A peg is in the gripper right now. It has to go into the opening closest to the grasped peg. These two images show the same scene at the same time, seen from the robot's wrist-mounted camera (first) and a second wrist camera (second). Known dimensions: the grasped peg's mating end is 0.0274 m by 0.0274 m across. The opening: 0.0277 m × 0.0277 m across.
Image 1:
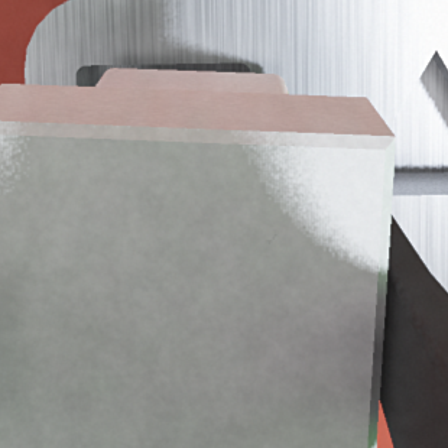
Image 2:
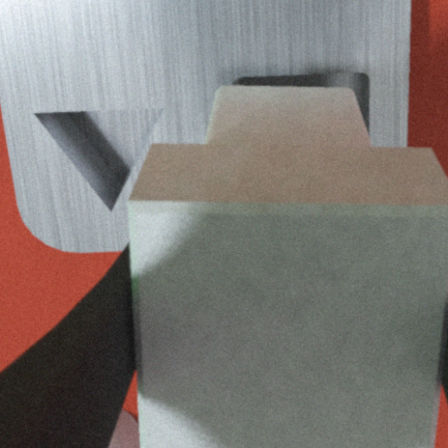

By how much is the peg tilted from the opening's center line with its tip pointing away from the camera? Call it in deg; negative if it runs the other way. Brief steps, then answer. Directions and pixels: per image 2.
If it were straight, the peg would be seen about 22° from end-on
It's seen about 22° from end-on
Its tail end leans 22 - 22 = 0°
Answer: 0
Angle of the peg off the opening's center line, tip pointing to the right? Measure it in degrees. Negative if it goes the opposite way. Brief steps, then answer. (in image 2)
Tip at (284,151)
50 mm back along its center line: (289,284)
If it were straight, that would be at (293,284)
The difference has a component of 4.2 px to the left
At about 7.13 px/mm, that's 4.2 / 7.13 = 0.6 mm
Its tail end leans asin(0.6 / 50) = 1° that way, so its tip points to the right
Answer: 1
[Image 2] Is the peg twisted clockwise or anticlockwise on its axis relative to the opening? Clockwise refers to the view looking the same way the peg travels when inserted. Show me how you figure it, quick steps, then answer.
Across its tip, its midline runs from (216,150) to (351,152)
Matched to the opening, that would run from (216,153) to (351,149)
So it's rolled about 3° clockwise
Answer: Clockwise
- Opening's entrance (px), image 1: (165,150)
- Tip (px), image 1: (191,160)
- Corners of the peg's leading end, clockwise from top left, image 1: (103,67), (285,74), (277,250), (99,243)
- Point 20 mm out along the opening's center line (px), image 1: (155,184)
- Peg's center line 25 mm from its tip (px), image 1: (185,208)
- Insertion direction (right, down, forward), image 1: [0.06, -0.14, 0.99]
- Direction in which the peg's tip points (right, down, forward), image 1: [0.05, -0.14, 0.99]
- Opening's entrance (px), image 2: (304,137)
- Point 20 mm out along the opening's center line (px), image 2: (309,175)
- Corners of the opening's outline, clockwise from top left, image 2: (235,77), (369,72), (368,194), (242,199)
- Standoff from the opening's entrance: 7.0 mm
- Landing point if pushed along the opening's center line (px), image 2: (283,139)
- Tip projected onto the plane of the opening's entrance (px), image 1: (193,149)
